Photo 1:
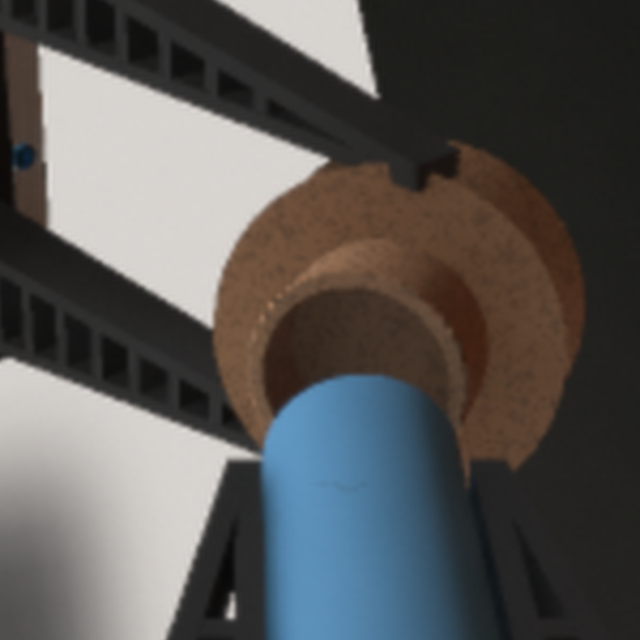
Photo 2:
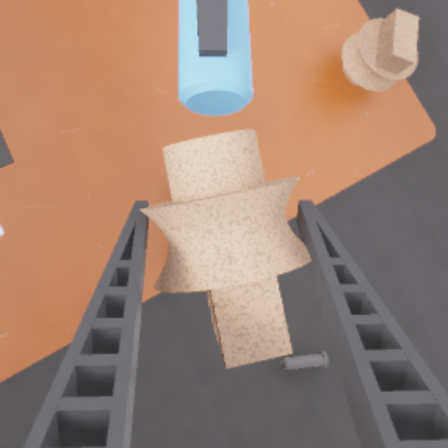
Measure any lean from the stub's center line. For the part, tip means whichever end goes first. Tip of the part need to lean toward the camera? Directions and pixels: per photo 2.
No
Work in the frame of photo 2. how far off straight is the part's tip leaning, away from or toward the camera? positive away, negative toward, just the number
-18°
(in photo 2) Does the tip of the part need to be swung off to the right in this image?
Yes.
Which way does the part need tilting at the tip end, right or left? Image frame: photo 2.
Right
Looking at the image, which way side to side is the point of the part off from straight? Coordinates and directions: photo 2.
Left
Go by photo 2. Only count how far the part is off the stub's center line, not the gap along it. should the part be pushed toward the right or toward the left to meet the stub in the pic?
toward the right
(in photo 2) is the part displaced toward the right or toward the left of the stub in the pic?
toward the left
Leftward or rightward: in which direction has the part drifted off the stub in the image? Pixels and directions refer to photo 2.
Leftward
